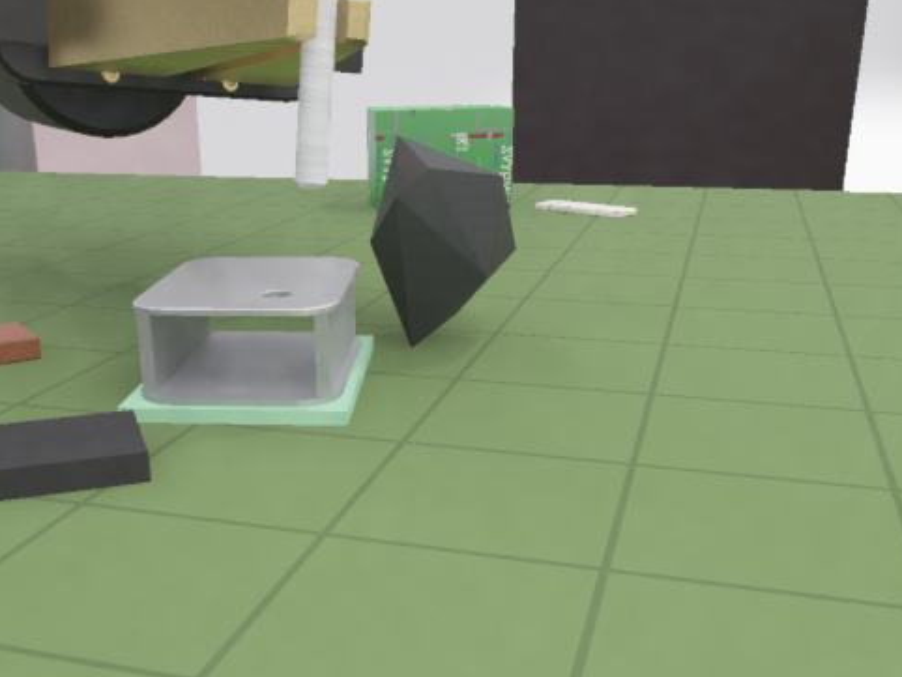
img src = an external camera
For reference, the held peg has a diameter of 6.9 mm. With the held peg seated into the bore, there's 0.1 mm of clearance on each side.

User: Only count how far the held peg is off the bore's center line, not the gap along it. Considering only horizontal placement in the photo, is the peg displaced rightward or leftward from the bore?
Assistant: It's displaced rightward.

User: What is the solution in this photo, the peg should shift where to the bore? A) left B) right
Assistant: A

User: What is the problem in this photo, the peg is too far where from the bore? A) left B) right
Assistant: B

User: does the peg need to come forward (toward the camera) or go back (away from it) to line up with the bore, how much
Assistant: back, 4.4 mm

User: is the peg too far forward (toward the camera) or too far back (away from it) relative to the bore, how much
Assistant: too far forward, 4.4 mm

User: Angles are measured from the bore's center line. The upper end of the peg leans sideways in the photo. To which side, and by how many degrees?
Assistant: Right, 5°

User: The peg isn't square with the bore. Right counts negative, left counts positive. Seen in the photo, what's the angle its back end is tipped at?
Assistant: -5°

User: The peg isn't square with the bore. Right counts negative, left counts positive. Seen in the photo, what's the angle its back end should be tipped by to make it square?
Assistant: 5°
